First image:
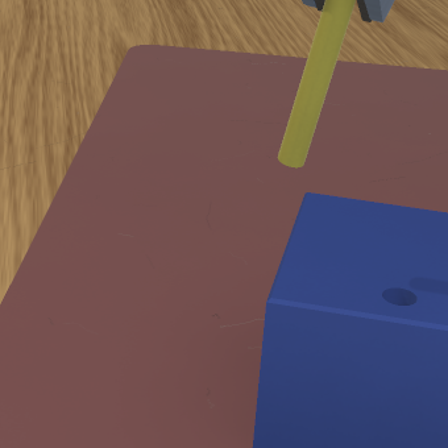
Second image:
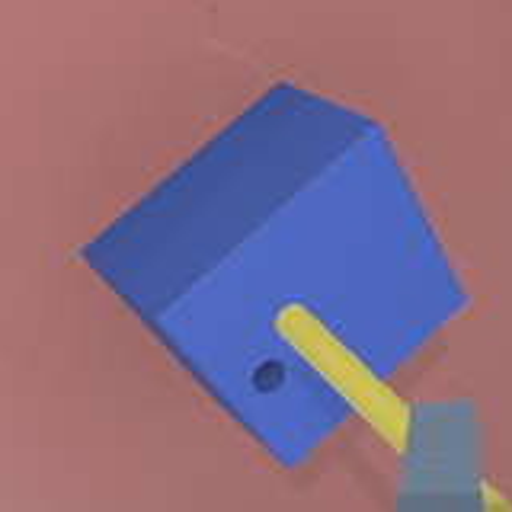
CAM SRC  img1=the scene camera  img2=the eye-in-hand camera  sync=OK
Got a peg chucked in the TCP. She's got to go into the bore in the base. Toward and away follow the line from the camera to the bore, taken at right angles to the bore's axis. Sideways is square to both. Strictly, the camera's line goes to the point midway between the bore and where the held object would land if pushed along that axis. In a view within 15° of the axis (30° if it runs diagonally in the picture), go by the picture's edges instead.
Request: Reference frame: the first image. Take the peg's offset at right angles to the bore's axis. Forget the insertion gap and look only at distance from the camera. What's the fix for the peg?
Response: Move it toward the camera.
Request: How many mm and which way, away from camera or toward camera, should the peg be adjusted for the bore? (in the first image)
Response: 7 mm toward the camera.
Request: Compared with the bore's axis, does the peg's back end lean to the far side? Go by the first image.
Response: no
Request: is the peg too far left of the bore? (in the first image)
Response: yes
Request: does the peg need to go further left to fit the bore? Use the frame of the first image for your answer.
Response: no
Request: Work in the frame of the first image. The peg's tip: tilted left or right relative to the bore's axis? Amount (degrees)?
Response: 11° left
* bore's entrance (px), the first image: [399, 296]
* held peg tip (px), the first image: [290, 160]
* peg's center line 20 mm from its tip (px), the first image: [317, 75]
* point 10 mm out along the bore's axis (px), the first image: [405, 253]
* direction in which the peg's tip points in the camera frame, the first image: [-0.27, 0.87, 0.41]
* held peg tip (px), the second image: [290, 318]
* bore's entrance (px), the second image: [269, 376]
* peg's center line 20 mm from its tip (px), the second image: [362, 388]
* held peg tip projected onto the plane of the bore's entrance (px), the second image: [220, 267]
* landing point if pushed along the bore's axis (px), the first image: [280, 265]
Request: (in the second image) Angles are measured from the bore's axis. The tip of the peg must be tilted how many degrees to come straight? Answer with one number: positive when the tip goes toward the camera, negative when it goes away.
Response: -10°
